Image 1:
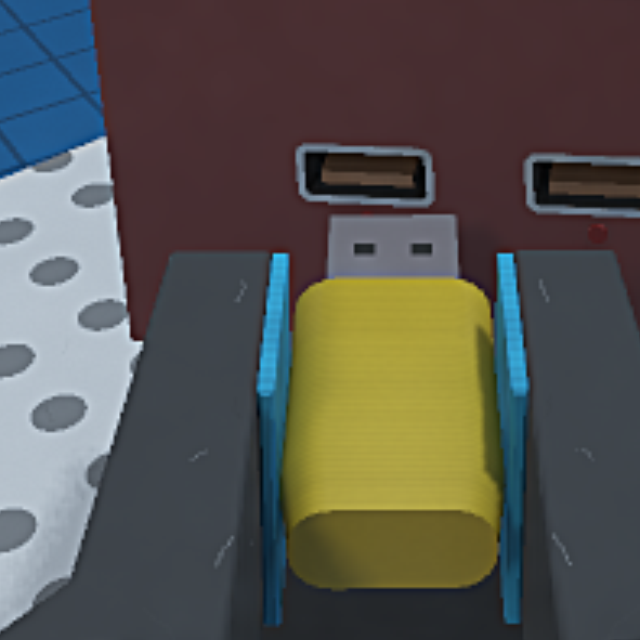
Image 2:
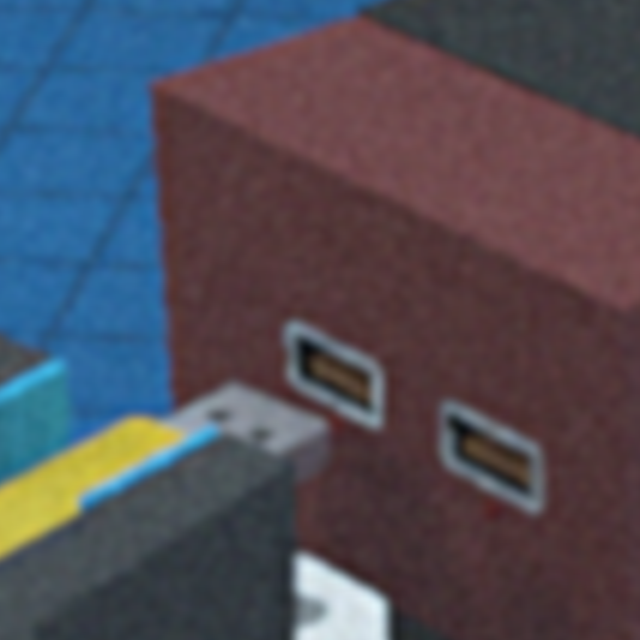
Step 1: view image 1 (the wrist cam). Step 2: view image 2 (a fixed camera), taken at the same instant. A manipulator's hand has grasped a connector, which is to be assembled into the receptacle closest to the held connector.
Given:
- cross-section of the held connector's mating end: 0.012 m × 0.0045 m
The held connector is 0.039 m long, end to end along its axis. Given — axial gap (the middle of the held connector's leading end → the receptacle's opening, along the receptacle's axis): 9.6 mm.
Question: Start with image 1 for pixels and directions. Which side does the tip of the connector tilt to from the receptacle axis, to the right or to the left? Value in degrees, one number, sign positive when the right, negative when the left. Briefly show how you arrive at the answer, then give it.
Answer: Tip at [392, 234]
30 mm back along its center line: [392, 458]
If it were straight, that would be at [320, 449]
The difference has a component of 71.1 px to the right
At about 12.81 px/mm, that's 71.1 / 12.81 = 5.6 mm
Its tail end leans asin(5.6 / 30) = 11° that way, so its tip points to the left
Final answer: -11
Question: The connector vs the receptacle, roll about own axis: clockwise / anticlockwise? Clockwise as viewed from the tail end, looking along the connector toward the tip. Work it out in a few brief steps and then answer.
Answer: Across its tip, its midline runs from [330, 234] to [455, 233]
Matched to the receptacle, that would run from [330, 237] to [455, 230]
So it's rolled about 4° clockwise
Final answer: clockwise
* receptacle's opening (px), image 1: [364, 175]
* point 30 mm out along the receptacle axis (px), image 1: [291, 364]
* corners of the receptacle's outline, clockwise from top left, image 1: [302, 150], [424, 155], [427, 200], [306, 194]
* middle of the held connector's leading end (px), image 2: [282, 424]
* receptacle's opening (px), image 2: [334, 374]
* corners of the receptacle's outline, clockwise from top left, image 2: [292, 328], [374, 370], [376, 420], [295, 377]
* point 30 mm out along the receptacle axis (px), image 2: [70, 469]
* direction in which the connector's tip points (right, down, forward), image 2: [0.65, -0.45, 0.62]
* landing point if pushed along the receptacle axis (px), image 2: [365, 393]
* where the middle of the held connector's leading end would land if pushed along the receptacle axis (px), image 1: [411, 180]
